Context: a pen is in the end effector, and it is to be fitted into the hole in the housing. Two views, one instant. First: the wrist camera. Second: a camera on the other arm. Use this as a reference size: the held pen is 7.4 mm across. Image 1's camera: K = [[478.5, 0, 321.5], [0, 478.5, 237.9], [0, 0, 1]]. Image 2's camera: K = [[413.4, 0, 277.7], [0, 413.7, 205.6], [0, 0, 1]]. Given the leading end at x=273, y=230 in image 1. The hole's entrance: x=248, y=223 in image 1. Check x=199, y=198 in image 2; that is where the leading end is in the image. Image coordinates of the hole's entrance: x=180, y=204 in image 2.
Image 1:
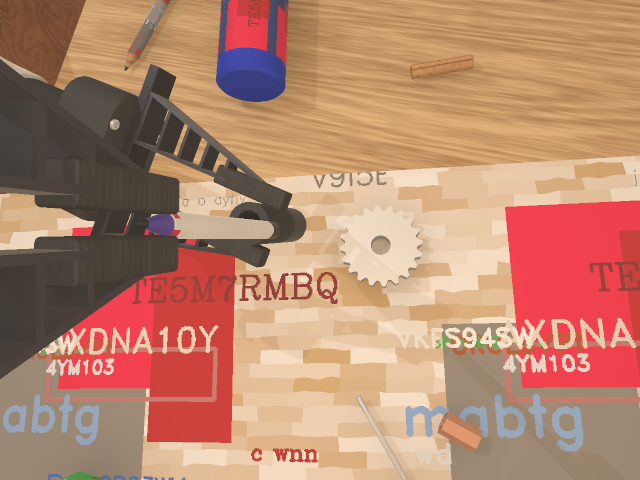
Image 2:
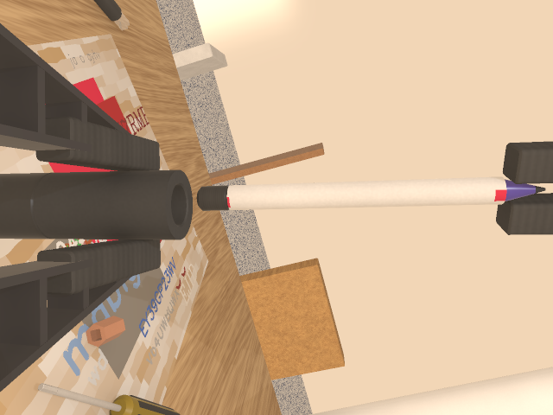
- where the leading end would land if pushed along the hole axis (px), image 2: x=196, y=198
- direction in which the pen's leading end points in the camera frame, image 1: [0.24, 0.00, 0.97]
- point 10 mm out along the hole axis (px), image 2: x=215, y=204
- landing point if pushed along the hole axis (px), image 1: x=274, y=230
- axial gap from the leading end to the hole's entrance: 1.2 mm
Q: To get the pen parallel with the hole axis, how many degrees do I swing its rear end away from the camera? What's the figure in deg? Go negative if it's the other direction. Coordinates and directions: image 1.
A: 0
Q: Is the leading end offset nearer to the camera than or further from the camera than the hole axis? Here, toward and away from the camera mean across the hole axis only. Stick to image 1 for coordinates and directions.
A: nearer
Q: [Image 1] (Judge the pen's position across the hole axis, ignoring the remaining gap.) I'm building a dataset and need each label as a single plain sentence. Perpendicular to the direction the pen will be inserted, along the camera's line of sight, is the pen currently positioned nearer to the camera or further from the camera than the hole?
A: It is positioned nearer to the camera.
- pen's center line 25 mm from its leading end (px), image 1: x=251, y=229
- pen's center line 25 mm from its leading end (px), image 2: x=281, y=196
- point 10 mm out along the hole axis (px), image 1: x=239, y=223
